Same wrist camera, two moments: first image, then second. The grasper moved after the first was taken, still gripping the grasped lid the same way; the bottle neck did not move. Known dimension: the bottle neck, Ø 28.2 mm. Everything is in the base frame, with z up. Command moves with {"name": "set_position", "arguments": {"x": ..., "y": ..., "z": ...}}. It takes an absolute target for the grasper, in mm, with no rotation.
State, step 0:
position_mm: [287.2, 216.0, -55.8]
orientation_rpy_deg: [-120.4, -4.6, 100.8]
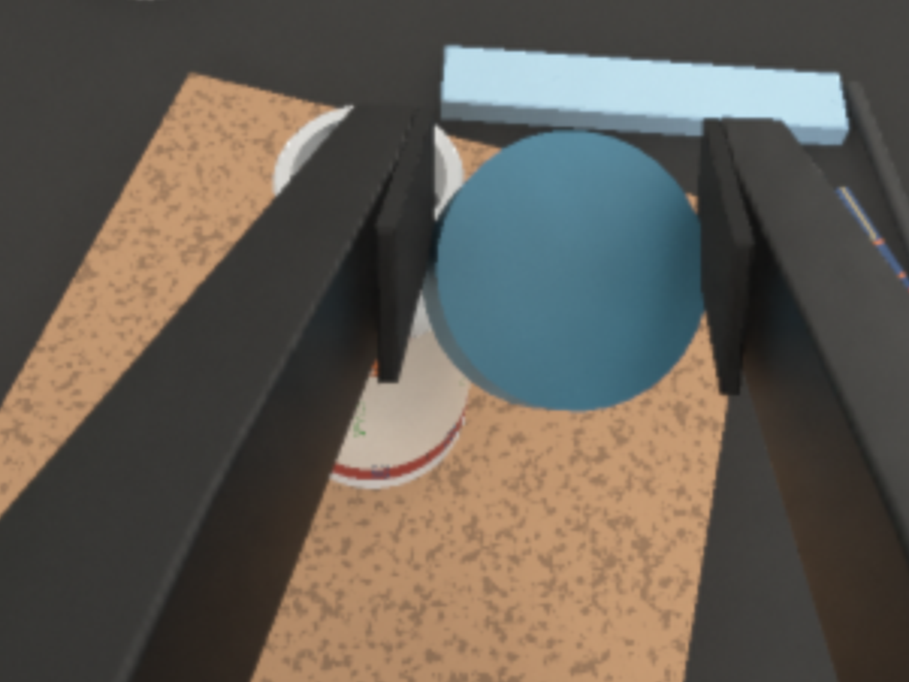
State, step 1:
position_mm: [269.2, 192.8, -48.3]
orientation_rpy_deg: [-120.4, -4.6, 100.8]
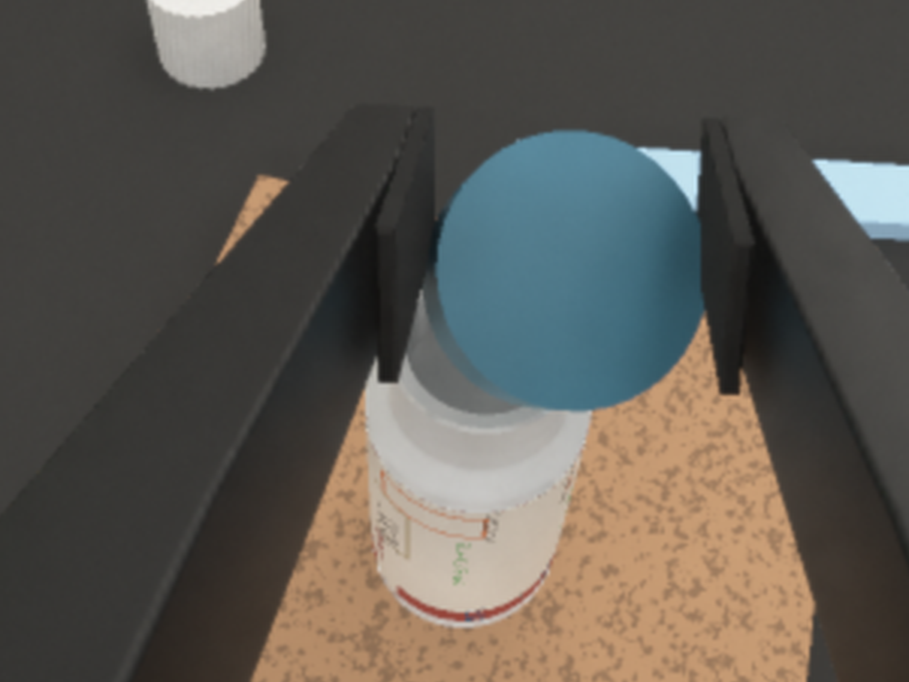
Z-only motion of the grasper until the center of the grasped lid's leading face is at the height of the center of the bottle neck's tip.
{"name": "set_position", "arguments": {"x": 269.2, "y": 192.8, "z": -65.6}}
